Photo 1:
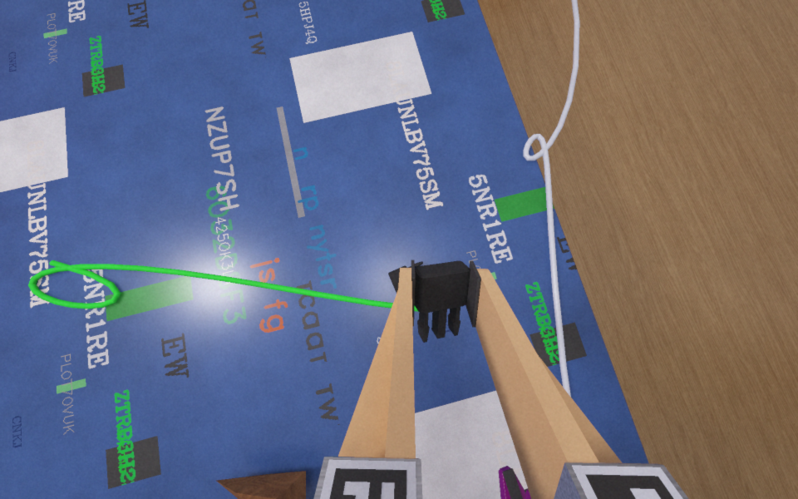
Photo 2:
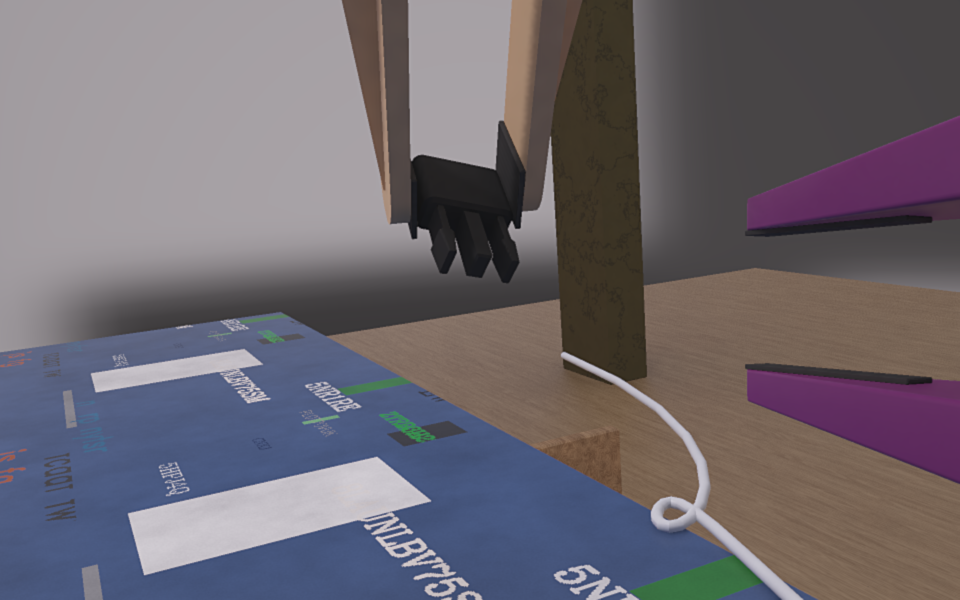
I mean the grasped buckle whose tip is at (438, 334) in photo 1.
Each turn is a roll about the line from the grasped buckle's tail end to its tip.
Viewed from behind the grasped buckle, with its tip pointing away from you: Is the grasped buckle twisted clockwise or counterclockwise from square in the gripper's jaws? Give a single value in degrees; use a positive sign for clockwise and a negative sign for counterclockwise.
-19
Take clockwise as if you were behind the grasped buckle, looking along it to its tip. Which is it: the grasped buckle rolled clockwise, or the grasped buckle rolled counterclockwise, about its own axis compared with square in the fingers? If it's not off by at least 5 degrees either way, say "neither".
counterclockwise
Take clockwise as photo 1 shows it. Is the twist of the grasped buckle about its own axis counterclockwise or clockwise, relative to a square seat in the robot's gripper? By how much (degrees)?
19 degrees counterclockwise
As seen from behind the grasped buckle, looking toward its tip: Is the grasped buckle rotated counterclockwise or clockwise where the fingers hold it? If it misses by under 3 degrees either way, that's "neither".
counterclockwise
